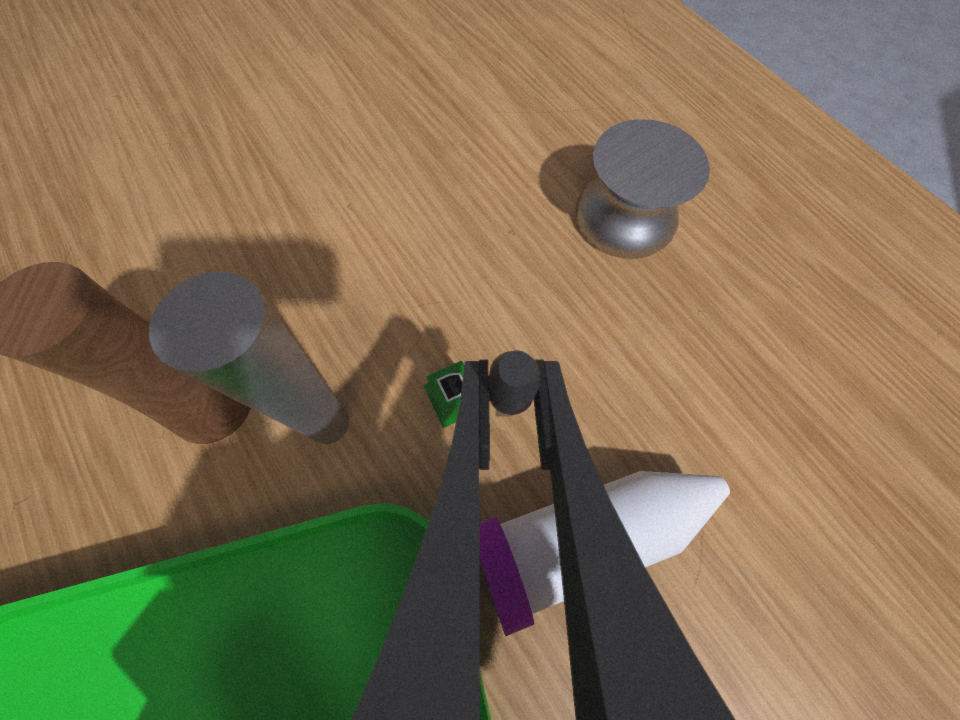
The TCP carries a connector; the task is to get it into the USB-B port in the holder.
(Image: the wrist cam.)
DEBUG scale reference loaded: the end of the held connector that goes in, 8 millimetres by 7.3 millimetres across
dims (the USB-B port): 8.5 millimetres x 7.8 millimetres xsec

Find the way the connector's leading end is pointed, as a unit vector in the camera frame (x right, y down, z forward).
[0.00, 0.32, 0.95]
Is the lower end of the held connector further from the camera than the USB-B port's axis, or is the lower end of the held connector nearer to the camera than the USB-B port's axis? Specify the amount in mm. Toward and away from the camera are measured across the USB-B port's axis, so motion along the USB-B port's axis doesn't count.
nearer, 19 mm
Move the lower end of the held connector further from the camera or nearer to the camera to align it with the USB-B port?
further
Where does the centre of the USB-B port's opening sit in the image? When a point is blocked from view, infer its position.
(453, 385)
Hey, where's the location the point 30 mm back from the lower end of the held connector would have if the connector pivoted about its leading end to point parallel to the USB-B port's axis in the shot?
(517, 362)
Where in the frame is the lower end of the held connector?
(508, 402)
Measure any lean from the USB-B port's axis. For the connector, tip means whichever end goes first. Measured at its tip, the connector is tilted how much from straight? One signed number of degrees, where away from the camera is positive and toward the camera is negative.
+4°
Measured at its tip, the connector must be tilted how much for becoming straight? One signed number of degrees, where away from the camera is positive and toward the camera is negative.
-4°
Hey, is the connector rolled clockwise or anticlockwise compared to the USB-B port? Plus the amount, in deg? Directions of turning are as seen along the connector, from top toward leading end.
clockwise, 26°
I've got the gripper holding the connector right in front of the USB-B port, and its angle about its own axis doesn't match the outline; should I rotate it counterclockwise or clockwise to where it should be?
Rotate it 26° counterclockwise.
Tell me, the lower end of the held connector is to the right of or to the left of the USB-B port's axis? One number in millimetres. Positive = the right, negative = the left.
18
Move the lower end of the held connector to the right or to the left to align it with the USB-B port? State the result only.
left
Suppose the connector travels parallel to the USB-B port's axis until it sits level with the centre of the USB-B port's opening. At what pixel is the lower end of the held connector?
(499, 435)
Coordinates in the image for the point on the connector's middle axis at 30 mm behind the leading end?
(516, 370)
